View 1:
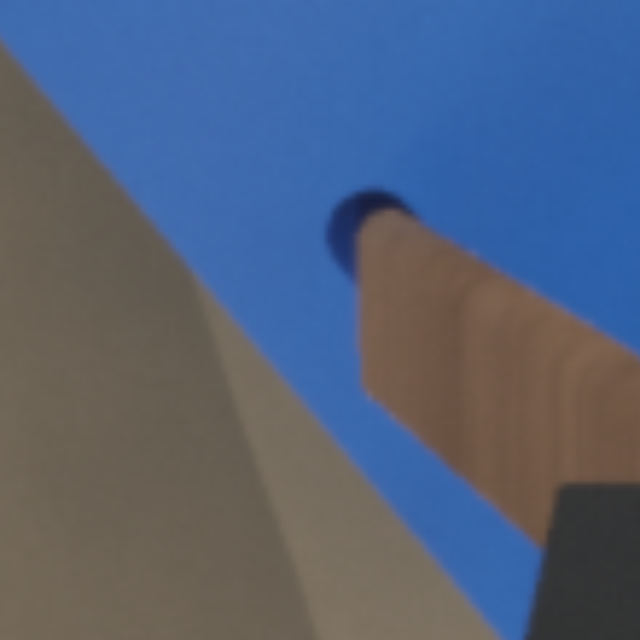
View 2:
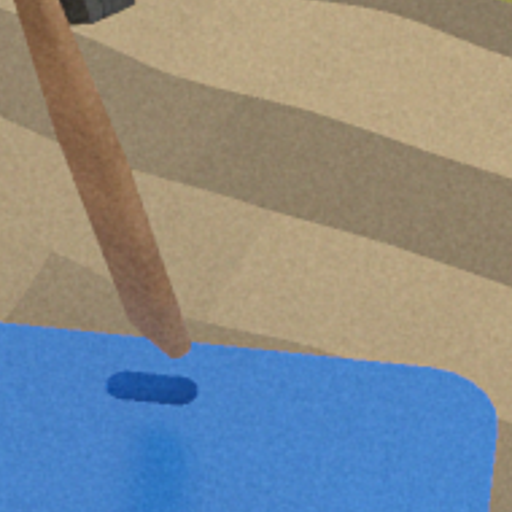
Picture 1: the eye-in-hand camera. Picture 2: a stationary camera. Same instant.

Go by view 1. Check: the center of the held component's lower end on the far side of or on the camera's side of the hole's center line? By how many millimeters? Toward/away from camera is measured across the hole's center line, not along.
camera's side, 1 mm
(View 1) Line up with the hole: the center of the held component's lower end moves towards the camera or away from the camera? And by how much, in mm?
away, 1 mm
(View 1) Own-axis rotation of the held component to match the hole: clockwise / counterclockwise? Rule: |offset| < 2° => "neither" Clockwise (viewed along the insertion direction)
counterclockwise
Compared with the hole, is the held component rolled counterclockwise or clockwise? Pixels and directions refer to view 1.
clockwise
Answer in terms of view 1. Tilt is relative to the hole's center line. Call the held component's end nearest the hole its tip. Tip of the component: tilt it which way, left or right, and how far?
14.9° to the right
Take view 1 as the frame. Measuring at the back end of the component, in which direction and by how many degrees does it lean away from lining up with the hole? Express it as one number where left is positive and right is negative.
-14.9°
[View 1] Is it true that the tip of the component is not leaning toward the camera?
Yes
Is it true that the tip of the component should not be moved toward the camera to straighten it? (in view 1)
No
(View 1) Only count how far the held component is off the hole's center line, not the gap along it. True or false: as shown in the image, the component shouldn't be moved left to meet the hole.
True
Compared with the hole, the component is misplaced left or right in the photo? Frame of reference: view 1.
Left
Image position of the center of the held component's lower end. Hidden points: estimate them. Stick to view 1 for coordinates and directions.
(377, 297)
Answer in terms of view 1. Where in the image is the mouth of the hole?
(411, 281)
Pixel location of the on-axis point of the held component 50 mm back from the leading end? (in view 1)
(590, 456)
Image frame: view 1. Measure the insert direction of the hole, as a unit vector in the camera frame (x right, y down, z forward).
[-0.08, -0.12, 0.99]
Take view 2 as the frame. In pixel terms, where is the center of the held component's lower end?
(164, 342)
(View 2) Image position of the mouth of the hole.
(152, 388)
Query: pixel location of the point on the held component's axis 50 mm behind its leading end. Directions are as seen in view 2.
(96, 162)
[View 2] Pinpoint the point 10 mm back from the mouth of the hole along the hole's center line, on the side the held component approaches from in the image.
(150, 342)
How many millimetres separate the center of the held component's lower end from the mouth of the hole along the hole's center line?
10 mm
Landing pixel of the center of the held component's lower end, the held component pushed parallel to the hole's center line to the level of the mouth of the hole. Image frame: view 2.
(165, 389)
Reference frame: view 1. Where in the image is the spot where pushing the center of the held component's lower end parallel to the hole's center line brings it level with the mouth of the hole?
(391, 257)
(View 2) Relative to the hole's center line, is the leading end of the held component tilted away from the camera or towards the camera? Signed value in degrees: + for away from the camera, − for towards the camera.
15.7
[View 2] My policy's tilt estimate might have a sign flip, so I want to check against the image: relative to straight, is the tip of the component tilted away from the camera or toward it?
The tip is tilted away from the camera.
